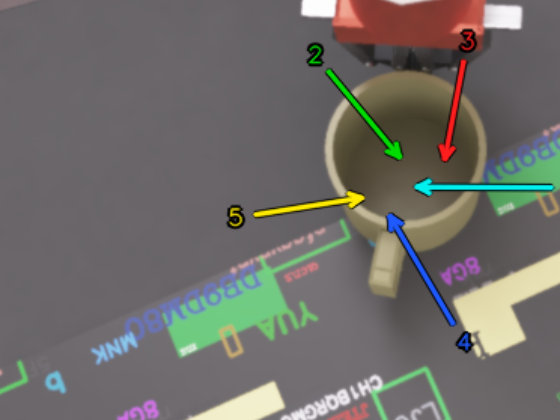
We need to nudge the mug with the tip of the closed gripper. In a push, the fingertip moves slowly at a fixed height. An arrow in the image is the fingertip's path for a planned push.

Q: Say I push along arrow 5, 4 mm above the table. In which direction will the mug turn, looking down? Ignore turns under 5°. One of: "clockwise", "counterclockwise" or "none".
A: none
